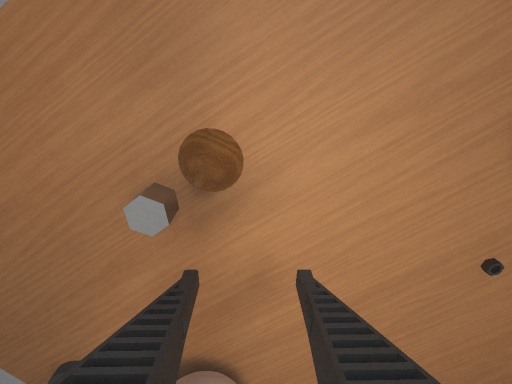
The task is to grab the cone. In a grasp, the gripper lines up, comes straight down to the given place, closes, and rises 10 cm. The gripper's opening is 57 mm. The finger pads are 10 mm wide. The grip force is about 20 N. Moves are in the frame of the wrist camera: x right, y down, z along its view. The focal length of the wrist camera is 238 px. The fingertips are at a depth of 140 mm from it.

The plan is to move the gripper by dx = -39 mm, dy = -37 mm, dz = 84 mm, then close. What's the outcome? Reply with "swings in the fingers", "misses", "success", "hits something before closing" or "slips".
misses

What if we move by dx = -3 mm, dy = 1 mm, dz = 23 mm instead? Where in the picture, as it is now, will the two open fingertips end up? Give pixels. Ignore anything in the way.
(202, 267) and (286, 266)

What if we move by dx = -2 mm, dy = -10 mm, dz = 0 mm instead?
(195, 260) and (293, 259)

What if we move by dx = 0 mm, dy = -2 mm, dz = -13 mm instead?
(193, 283) and (300, 283)

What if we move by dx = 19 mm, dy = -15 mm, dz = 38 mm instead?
(237, 238) and (313, 238)

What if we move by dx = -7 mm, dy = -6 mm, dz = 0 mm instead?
(186, 268) and (283, 267)

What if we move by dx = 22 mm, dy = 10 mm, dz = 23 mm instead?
(238, 280) and (321, 280)

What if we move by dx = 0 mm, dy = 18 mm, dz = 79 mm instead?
(219, 266) and (281, 265)
